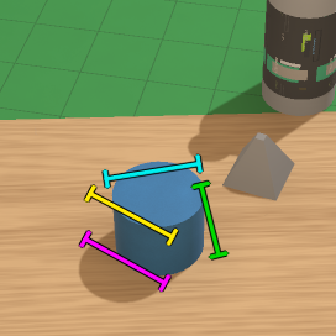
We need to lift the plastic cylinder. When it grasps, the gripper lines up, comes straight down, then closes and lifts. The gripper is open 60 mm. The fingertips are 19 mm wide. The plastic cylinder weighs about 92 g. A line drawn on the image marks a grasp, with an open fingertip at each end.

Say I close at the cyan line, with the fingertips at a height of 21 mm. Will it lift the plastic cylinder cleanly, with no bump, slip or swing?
No.
